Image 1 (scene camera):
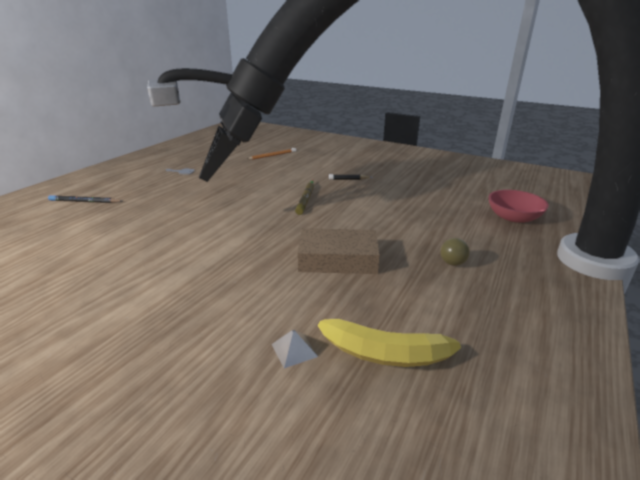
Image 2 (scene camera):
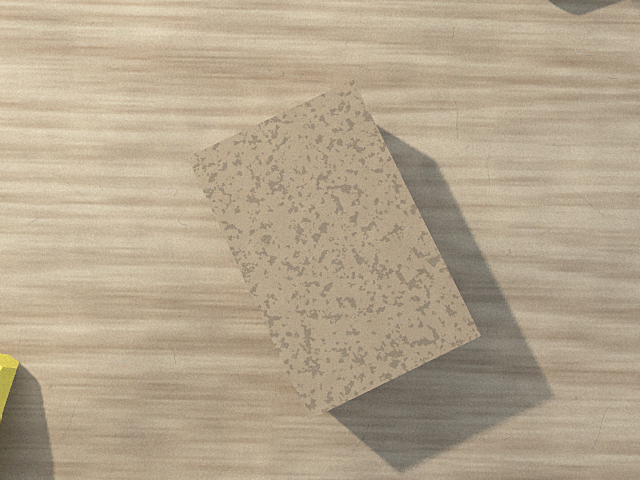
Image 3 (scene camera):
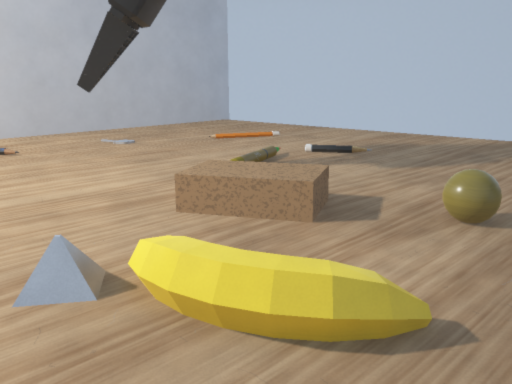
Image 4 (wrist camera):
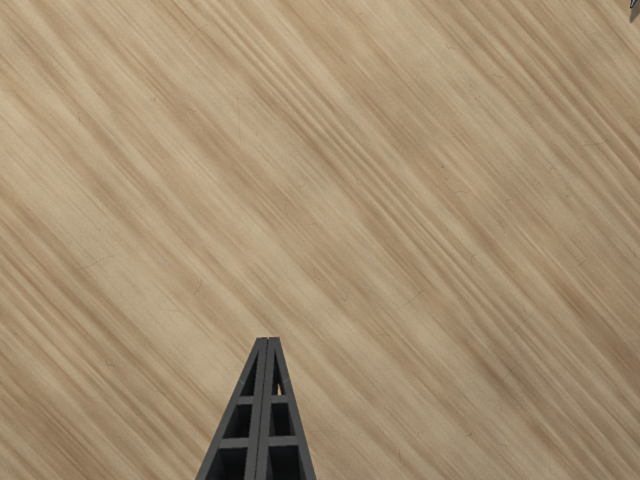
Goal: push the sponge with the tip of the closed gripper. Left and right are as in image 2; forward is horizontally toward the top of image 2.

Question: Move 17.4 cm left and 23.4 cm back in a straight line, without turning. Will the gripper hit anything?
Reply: No
